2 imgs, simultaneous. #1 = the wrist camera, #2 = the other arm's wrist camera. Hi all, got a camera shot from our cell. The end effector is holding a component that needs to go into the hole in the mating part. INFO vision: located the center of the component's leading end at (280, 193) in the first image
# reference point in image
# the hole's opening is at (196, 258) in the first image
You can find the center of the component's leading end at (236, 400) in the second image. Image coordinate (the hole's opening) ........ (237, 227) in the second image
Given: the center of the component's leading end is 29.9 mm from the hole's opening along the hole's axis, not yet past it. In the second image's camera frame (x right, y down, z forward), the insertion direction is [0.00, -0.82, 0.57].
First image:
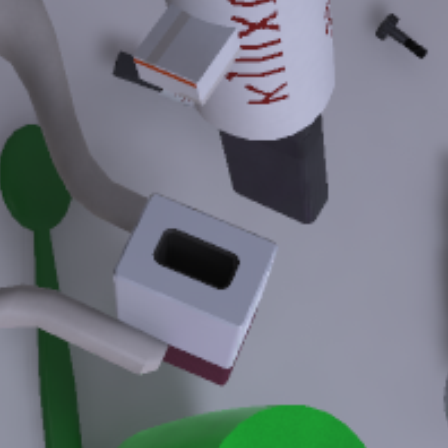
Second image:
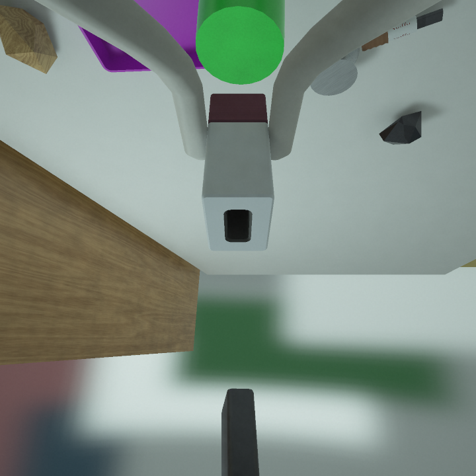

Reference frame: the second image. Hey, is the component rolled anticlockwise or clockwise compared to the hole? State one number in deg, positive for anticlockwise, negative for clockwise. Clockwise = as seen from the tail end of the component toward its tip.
-8
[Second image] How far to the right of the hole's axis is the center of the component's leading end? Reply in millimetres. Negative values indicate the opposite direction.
-0.2
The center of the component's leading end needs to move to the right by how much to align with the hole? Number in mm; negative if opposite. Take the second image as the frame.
0.2
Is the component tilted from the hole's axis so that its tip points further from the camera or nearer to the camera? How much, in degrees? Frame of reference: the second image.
13° further
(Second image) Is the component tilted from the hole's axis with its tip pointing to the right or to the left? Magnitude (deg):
2° left
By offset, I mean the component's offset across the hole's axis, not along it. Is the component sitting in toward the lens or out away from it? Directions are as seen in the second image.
out
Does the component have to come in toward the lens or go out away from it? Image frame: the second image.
in
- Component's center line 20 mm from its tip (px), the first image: (261, 80)
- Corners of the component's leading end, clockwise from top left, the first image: (252, 161), (329, 195), (310, 227), (232, 191)
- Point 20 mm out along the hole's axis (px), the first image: (205, 199)
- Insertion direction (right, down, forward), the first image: [-0.07, 0.40, 0.92]
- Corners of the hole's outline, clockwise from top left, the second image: (225, 211), (250, 211), (248, 241), (227, 241)
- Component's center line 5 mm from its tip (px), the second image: (237, 434)
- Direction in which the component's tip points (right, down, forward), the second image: [-0.03, -0.67, 0.74]
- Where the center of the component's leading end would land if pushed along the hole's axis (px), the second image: (237, 248)
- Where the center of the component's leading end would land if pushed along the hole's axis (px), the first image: (252, 283)
